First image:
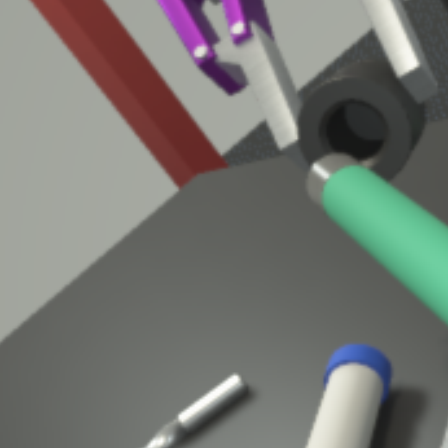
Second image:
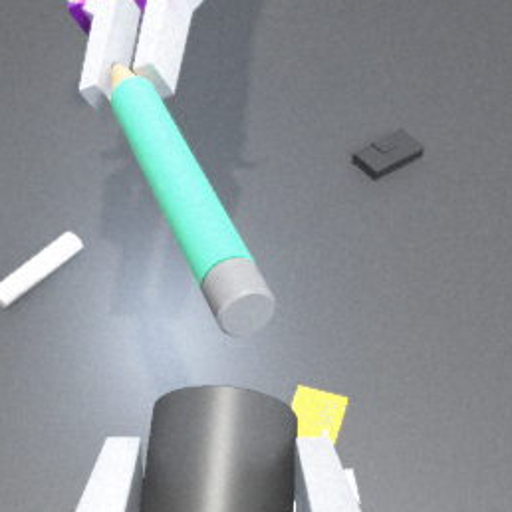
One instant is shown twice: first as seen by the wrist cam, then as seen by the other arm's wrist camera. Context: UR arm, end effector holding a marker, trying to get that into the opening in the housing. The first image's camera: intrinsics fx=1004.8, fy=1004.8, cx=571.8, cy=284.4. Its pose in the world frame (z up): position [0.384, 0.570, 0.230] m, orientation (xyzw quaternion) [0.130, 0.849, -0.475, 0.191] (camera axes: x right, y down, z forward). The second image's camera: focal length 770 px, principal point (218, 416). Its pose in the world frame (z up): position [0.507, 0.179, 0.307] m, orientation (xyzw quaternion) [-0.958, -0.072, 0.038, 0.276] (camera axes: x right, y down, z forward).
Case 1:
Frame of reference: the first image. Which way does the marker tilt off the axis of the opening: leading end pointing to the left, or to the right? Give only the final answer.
left
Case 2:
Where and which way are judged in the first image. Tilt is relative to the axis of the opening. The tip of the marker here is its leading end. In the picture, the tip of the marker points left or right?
left
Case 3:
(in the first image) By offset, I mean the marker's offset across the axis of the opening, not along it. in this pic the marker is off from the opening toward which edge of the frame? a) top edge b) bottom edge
b
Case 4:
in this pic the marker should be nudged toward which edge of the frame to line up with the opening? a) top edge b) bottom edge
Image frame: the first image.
a
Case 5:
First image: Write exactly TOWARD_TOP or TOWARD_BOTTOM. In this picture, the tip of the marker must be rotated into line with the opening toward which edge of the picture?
TOWARD_BOTTOM
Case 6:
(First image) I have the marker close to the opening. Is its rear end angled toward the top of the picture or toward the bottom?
Bottom
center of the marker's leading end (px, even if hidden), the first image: (335, 182)
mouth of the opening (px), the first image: (354, 134)
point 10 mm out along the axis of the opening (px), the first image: (348, 141)
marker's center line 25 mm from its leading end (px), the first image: (365, 206)
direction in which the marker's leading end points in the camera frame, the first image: [-0.50, -0.34, 0.80]
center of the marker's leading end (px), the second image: (248, 315)
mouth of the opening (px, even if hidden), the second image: (225, 415)
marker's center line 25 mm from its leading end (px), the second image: (217, 258)
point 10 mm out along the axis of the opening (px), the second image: (229, 378)
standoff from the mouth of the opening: 31.8 mm
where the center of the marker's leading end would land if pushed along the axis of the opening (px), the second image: (237, 425)
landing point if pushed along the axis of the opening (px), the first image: (356, 155)
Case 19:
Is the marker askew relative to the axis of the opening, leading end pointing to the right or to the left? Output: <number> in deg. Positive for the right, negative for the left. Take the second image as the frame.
24
